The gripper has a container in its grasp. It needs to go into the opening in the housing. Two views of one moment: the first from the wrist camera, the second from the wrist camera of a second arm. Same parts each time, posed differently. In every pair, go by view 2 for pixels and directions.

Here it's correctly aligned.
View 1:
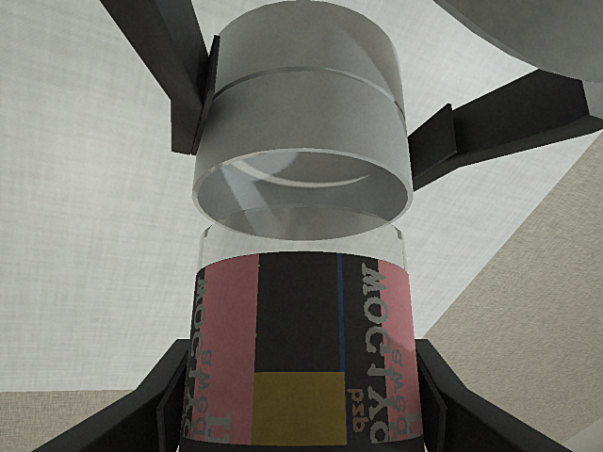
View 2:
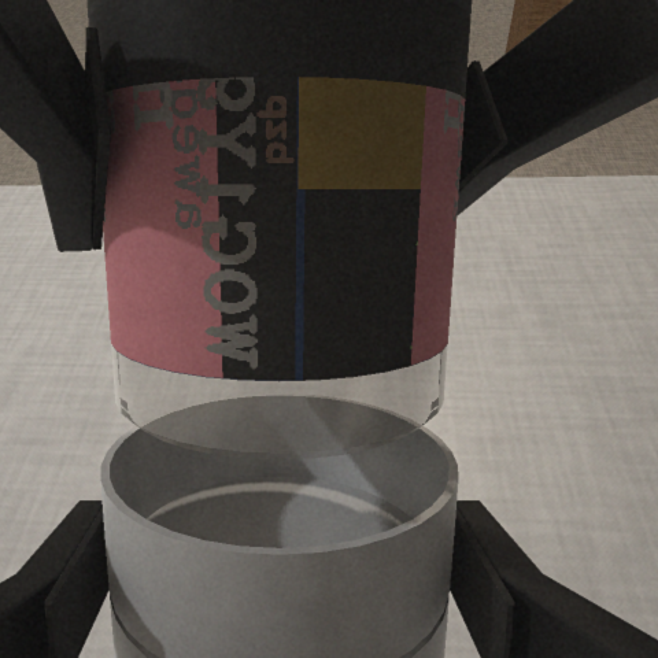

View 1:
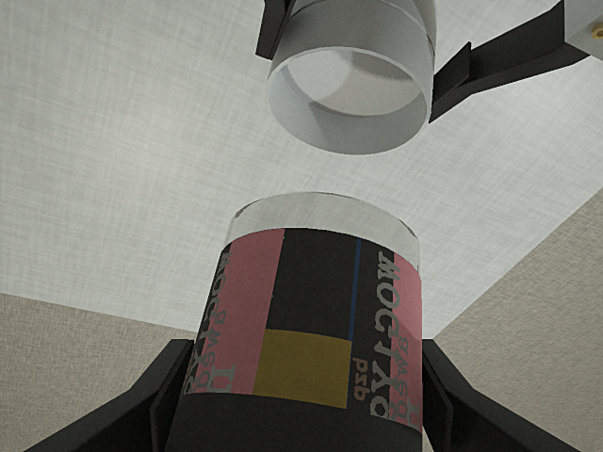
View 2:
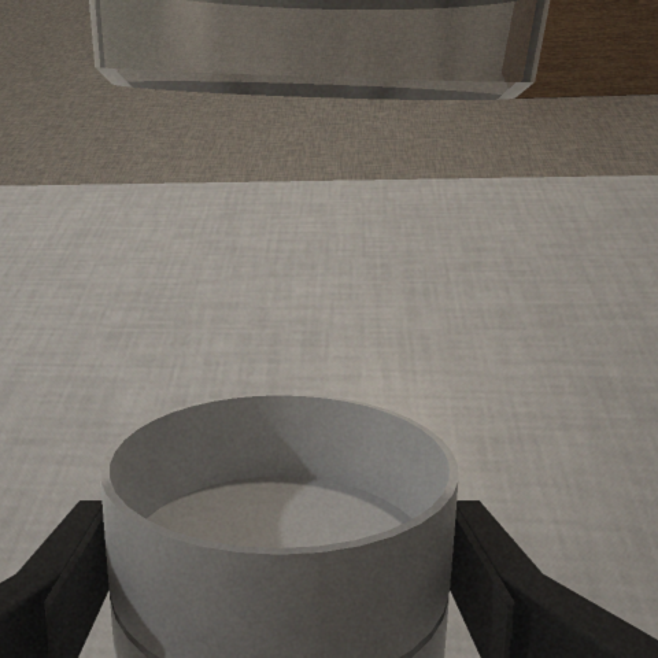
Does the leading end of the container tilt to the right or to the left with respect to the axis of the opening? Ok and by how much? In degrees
2° left
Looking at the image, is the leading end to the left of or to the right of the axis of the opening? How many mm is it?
5 mm right
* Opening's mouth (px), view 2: [279, 451]
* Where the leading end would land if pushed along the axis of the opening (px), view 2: [306, 487]
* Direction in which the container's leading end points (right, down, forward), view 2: [-0.03, 0.91, 0.41]

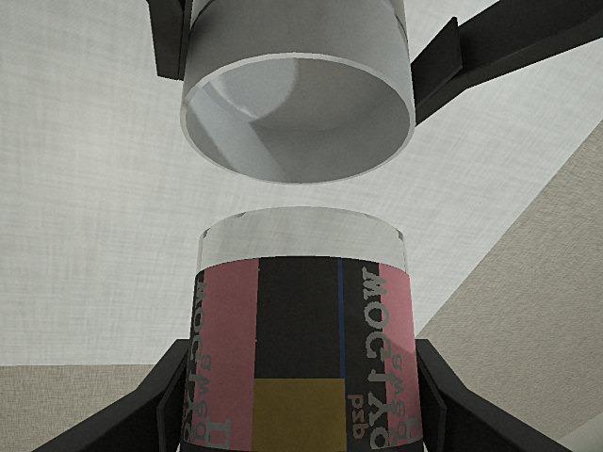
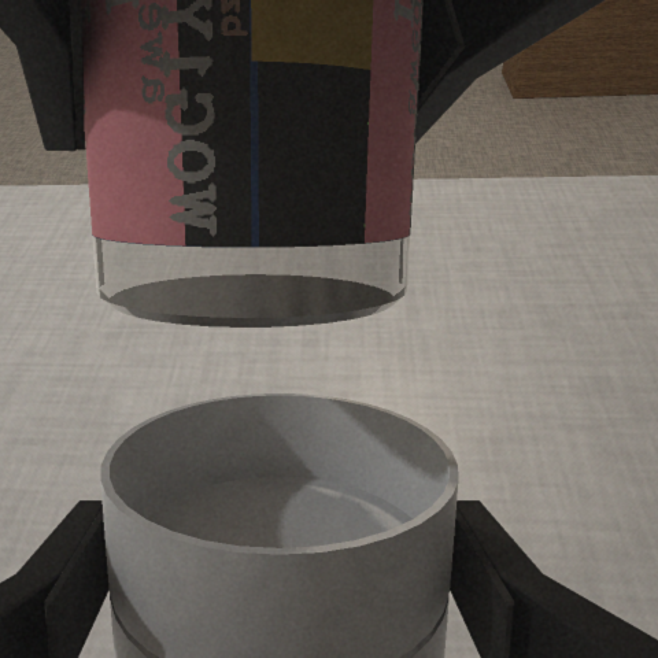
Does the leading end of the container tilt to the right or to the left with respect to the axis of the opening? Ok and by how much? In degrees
0°
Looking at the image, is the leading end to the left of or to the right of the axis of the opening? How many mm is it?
5 mm left
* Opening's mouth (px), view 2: [279, 451]
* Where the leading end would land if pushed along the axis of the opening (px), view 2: [255, 429]
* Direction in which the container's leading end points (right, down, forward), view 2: [0.00, 0.97, 0.24]
